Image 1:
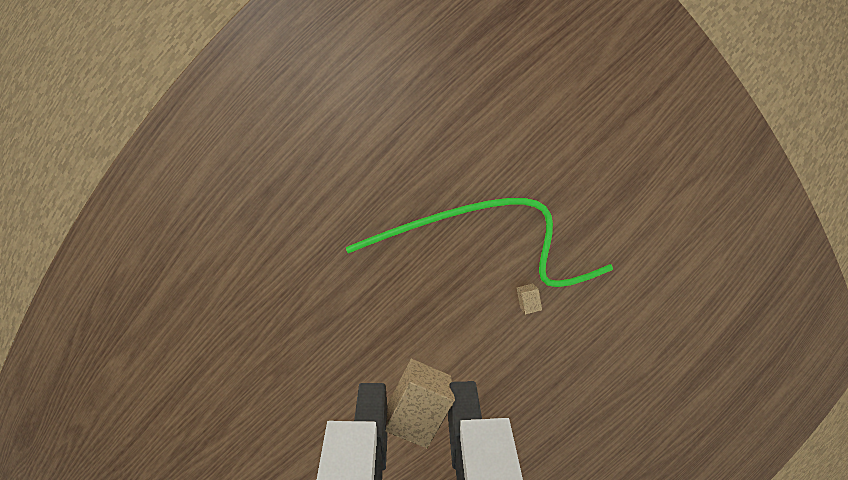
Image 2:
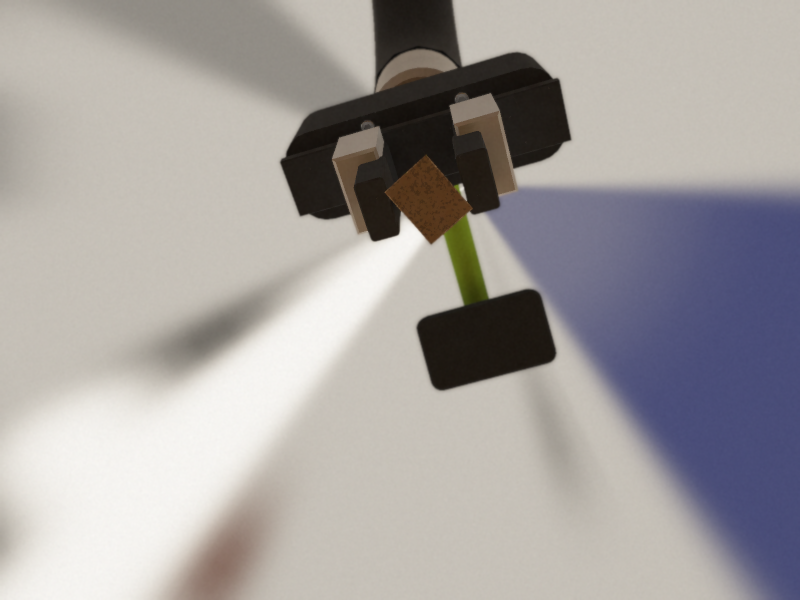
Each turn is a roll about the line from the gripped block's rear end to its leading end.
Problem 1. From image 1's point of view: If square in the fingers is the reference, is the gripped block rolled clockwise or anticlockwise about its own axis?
clockwise

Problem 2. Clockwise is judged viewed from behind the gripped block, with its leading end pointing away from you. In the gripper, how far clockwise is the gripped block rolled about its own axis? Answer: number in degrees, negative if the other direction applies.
26

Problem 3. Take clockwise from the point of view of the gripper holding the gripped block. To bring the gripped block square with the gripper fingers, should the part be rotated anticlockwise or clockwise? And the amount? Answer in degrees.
26° anticlockwise

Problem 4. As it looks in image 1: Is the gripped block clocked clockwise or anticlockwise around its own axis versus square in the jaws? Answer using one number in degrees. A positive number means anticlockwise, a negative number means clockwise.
-26
